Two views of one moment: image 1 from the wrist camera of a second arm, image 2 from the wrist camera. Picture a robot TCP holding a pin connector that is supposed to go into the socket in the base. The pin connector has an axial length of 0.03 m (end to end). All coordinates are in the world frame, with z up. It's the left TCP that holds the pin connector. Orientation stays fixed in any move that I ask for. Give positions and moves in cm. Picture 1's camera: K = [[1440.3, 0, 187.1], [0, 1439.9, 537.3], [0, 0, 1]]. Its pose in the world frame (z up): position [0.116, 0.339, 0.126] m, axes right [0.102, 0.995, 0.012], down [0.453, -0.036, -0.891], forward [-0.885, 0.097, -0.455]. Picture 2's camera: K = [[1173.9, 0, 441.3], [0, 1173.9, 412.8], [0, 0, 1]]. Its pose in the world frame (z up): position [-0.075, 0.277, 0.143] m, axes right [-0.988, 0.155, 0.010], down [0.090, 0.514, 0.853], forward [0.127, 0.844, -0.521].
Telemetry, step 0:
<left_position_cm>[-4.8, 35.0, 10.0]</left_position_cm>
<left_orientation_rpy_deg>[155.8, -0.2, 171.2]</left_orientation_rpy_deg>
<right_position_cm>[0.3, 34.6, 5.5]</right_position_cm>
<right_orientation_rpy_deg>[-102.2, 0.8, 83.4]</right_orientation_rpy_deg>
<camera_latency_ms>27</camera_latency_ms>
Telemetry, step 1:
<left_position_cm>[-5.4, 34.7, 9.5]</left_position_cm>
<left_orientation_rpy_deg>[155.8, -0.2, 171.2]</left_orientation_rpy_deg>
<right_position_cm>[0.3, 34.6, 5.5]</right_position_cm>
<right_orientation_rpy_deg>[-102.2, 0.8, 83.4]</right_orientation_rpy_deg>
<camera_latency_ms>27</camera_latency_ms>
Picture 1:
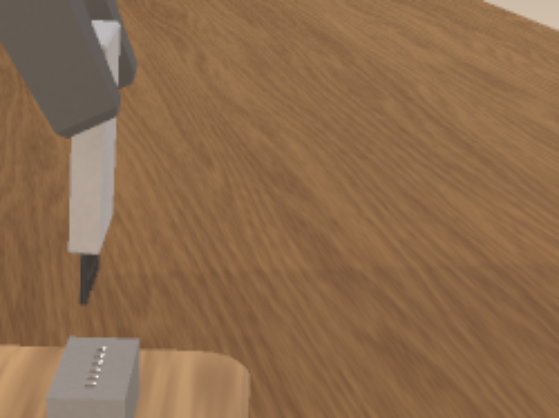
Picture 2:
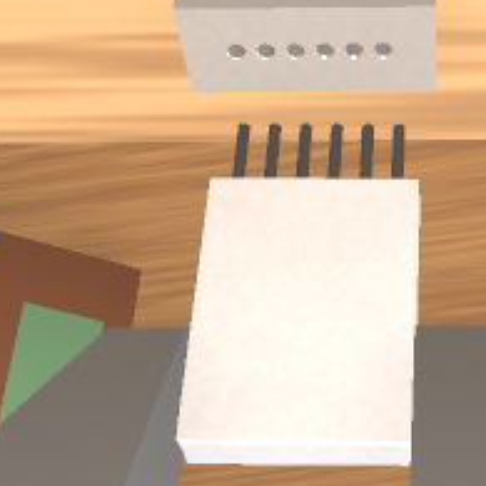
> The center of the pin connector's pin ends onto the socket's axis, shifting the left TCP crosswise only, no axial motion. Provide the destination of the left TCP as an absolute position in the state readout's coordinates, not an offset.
[-5.2, 34.7, 9.5]
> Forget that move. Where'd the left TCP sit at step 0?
[-4.8, 35.0, 10.0]
